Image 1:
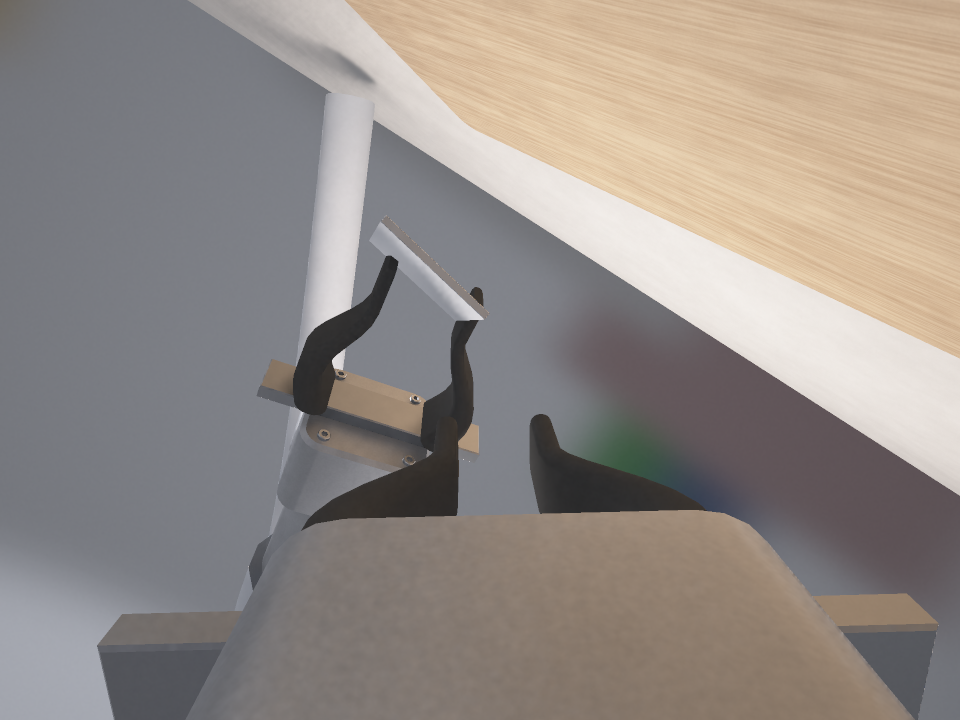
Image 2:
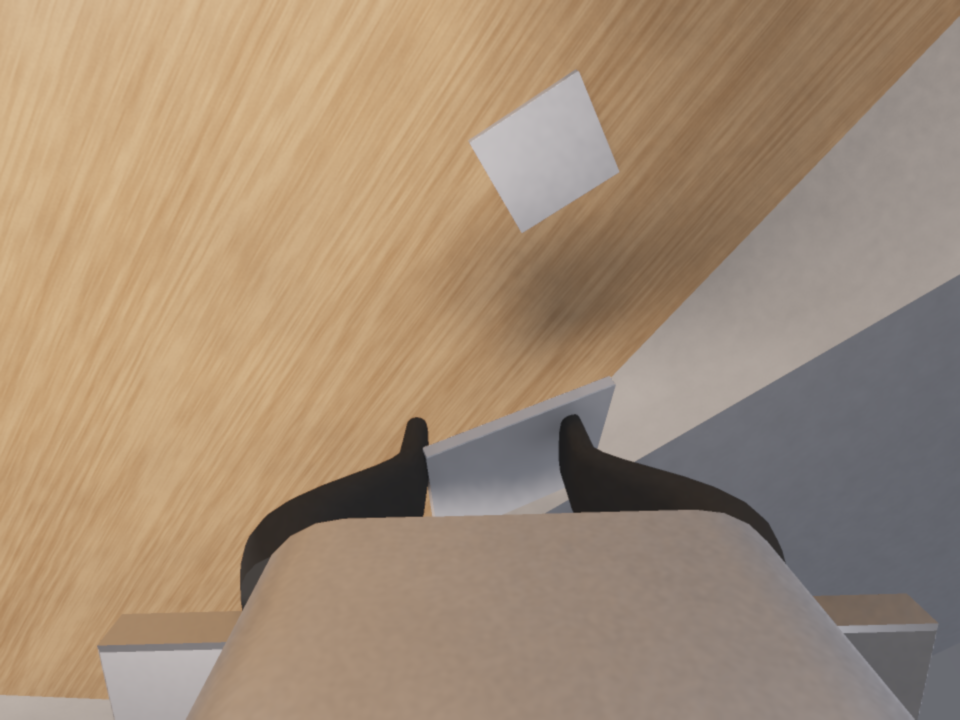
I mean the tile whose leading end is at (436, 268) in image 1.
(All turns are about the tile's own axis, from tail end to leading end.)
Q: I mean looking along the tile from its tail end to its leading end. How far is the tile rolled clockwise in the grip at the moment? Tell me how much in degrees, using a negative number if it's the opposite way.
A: -23
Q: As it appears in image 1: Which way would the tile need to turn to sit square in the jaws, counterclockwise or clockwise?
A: counterclockwise
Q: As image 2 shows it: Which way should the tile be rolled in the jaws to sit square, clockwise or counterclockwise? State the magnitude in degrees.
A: clockwise, 23 degrees
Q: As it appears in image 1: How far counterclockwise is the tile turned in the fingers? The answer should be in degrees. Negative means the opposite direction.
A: -23
